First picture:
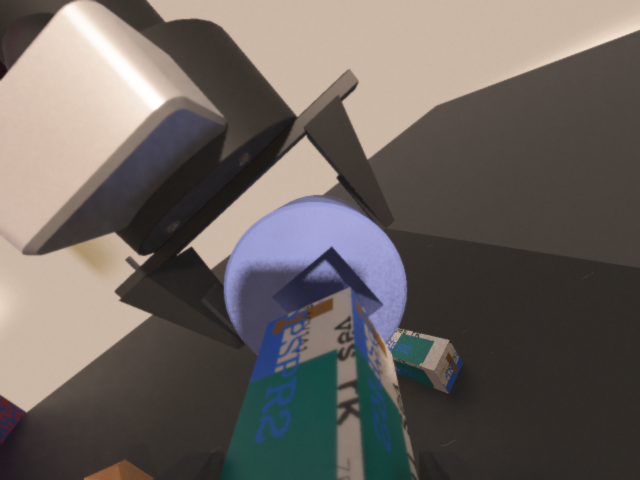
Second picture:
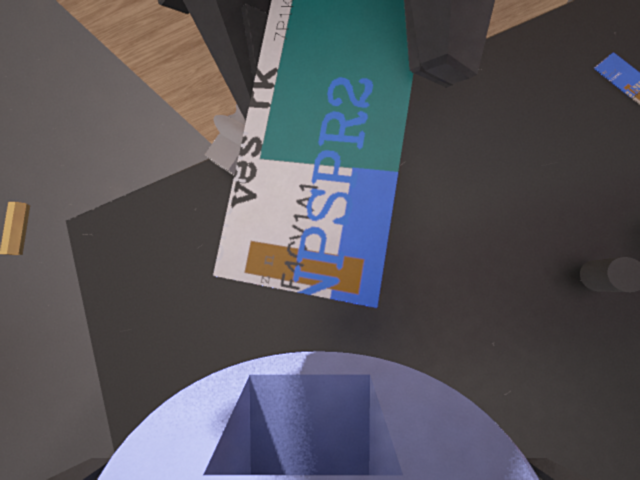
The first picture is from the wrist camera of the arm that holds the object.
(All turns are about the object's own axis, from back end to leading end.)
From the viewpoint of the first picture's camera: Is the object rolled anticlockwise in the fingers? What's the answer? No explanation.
yes

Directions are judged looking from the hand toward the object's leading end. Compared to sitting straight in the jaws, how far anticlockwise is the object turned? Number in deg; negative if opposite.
29
